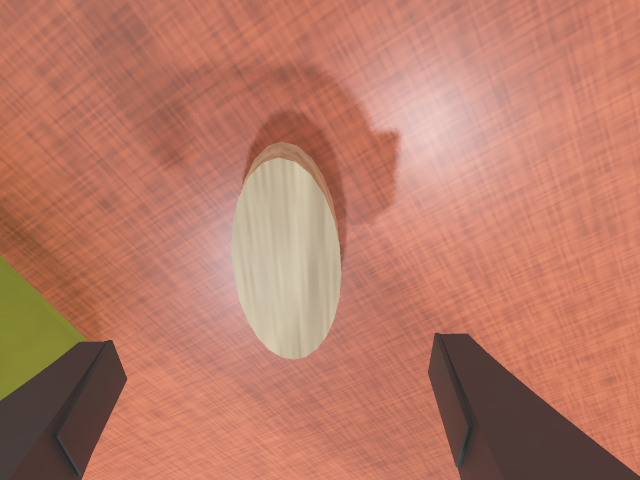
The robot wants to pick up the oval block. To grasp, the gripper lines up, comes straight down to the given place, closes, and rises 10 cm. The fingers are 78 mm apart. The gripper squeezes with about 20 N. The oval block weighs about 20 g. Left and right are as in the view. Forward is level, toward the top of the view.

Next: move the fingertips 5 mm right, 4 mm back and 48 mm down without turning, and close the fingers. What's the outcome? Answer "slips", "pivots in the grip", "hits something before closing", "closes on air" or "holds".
holds

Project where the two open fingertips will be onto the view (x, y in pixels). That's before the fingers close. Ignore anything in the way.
(191, 262) and (410, 258)

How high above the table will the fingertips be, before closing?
6 mm
